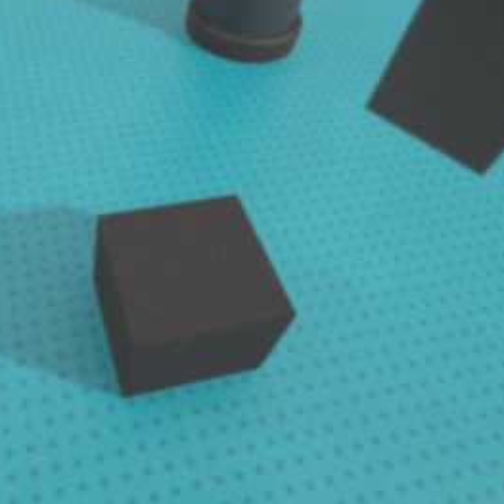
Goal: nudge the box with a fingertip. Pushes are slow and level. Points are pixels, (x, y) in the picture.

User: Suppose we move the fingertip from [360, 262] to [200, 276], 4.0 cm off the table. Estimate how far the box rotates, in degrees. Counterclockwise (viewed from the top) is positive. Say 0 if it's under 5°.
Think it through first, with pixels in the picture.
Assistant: In the picture, it goes mostly left.
The center of mass is at [180, 294]. Projected to the push's height, it's at [185, 279].
The push's line passes through the center of mass.
Pushing left, through the center of mass, slides it with almost no turn.
Answer: 0
